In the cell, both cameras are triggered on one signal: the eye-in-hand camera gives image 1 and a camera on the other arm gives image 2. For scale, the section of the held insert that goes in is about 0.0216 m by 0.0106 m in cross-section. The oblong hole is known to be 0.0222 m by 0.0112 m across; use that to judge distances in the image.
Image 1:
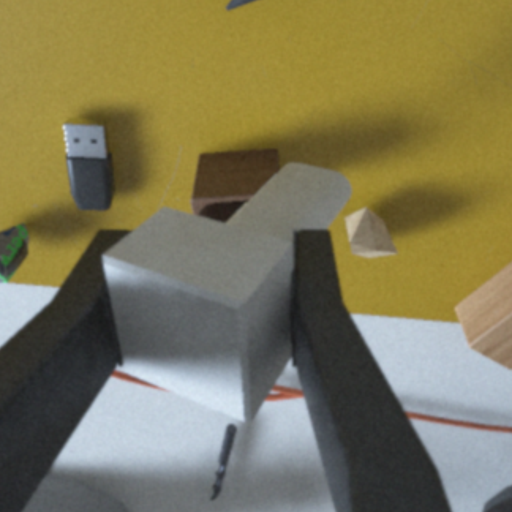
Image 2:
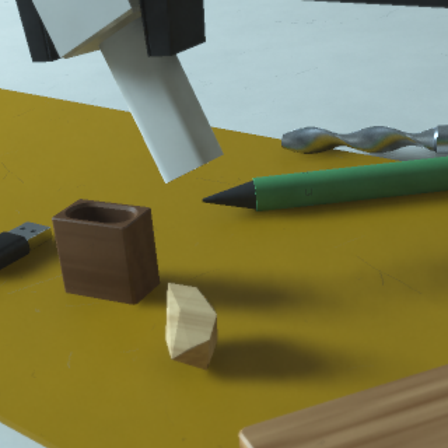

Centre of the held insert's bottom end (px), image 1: (315, 183)
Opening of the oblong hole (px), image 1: (237, 217)
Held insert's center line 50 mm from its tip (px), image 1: (220, 292)
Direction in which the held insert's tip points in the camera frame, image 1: [0.40, -0.42, 0.81]
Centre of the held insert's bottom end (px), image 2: (194, 169)
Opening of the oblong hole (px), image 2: (101, 212)
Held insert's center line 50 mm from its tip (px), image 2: (119, 14)
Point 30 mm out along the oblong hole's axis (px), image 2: (86, 116)
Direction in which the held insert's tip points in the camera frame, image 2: [0.44, 0.88, 0.16]
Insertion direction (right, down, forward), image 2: [0.10, 0.86, 0.51]
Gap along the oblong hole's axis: 10 mm
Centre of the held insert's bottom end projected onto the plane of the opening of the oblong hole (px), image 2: (197, 198)
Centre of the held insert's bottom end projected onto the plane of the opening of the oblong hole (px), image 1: (313, 164)

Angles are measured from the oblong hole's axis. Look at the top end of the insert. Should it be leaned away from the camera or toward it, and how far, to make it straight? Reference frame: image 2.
Toward the camera, 21 degrees

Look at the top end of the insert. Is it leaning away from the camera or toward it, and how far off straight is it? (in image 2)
Away from the camera, 21 degrees

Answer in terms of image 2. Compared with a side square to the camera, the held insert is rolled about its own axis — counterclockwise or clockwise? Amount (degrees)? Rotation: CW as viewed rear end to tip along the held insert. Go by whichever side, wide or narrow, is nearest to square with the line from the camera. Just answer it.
Clockwise, 35°

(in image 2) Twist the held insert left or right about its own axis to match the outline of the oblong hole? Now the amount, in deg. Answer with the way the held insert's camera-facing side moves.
Right, 2°

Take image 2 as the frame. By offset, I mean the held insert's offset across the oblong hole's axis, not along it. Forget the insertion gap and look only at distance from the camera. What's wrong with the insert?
Too far from the camera.
